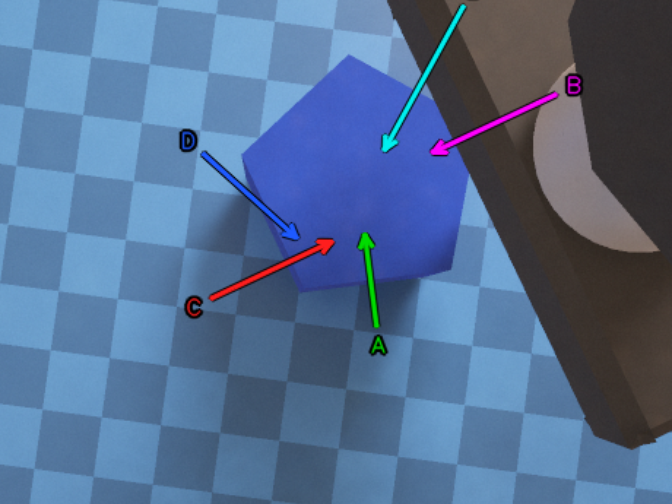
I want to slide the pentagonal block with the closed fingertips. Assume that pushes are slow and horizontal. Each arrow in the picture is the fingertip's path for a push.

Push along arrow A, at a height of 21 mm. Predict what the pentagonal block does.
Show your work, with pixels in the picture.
The push goes from [376, 325] to [364, 235].
In the picture, it goes mostly up.
The center of mass is at [357, 189].
The push's line passes through the center of mass.
Pushing up, through the center of mass, slides it with almost no turn.
Answer: It slides along with almost no turn.
